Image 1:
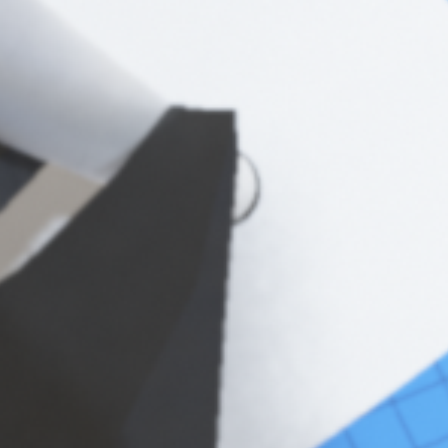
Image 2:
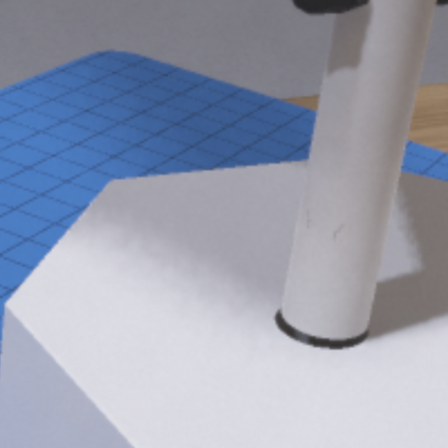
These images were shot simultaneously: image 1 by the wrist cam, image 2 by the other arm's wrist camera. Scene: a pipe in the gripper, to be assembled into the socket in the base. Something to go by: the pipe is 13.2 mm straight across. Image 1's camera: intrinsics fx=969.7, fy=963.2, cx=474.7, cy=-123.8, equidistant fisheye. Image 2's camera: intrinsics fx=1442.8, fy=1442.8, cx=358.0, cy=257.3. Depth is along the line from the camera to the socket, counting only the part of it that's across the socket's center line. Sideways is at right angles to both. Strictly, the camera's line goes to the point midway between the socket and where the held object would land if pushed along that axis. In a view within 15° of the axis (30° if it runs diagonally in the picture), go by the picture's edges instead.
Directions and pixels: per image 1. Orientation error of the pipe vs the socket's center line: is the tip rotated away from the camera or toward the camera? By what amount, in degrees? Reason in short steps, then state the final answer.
If it were straight, the pipe would be seen about 16° from end-on
It's seen about 15° from end-on
Its back end leans 16 - 15 = 1° toward the camera, so its tip points away from the camera
Answer: away, 1°
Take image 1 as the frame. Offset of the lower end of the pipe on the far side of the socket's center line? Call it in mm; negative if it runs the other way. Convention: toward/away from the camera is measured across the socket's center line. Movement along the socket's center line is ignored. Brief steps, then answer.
Image 1: tip at [216, 185], socket at [218, 187]
Image 2: tip at [324, 317], socket at [321, 324]
Let g be the gap along the axis, d the offset away from image 1's camera, and s the offset downward in image 1
s ≈ -0.2 mm
In image 1 it looks 0.5 mm out along the axis: 0.27 g + 0.96 d = 0.5
In image 2 it looks 1.2 mm out along the axis: 0.88 g + 0.18 d + 0.43 s = 1.2
Solving: g = 1.4 mm, d = 0.1 mm
Answer: 0.1
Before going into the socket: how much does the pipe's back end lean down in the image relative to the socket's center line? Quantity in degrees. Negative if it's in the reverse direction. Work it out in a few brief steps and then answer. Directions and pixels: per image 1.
Tip at [216, 185]
50 mm back along its center line: [116, 129]
If it were straight, that would be at [115, 129]
The difference has a component of 0.4 px up in the image
At about 8.38 px/mm, that's 0.4 / 8.38 = 0.0 mm
Its back end leans asin(0.0 / 50) = 0° that way
Answer: 0
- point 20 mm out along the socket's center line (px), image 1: [186, 170]
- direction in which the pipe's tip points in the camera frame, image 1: [-0.02, 0.43, 0.90]
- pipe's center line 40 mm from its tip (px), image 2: [374, 64]
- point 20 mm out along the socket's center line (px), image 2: [345, 204]
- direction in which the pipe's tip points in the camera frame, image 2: [-0.18, 0.89, 0.42]
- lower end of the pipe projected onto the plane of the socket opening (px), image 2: [323, 325]
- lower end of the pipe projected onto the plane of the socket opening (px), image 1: [218, 186]
